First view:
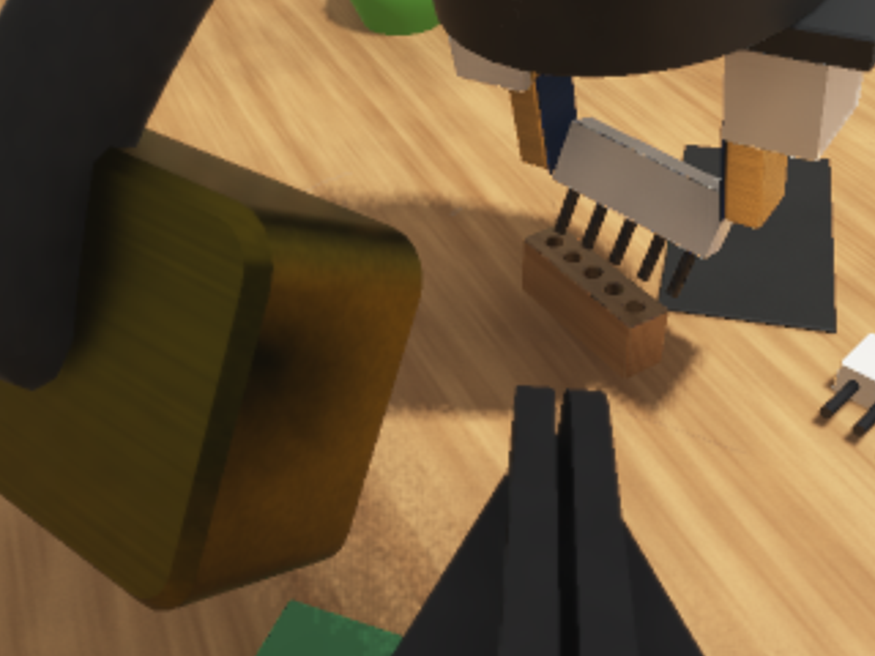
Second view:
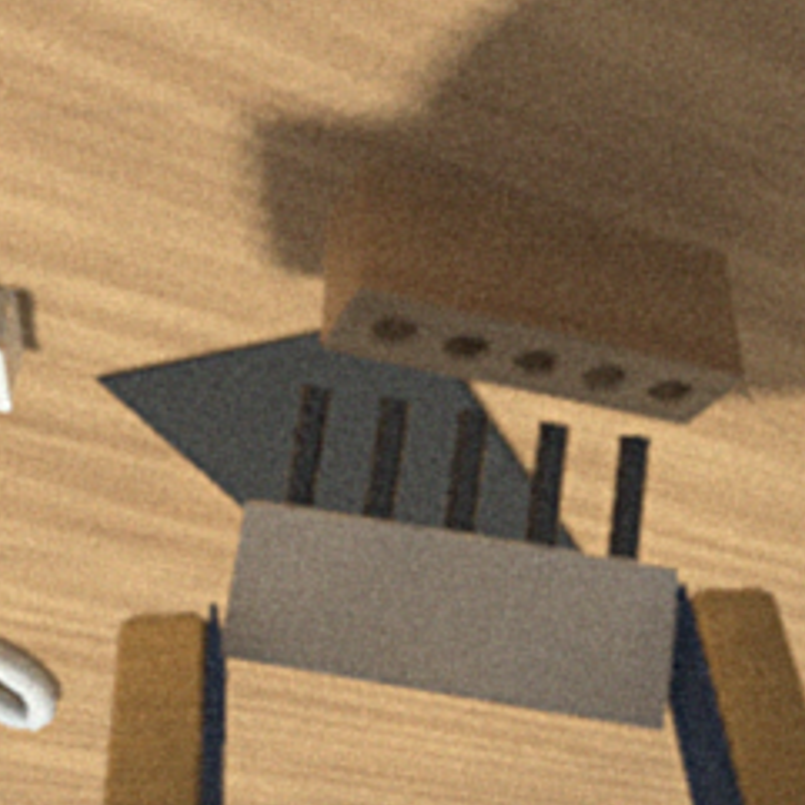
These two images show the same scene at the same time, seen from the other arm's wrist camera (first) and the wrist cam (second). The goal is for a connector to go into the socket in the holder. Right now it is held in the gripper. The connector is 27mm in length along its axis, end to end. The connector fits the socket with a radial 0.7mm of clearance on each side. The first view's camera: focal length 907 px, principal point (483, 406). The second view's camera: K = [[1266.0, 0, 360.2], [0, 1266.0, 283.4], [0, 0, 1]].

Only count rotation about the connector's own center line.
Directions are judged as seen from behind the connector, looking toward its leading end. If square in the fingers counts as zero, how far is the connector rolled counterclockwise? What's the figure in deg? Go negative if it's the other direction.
3

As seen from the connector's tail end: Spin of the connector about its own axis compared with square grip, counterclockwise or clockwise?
counterclockwise
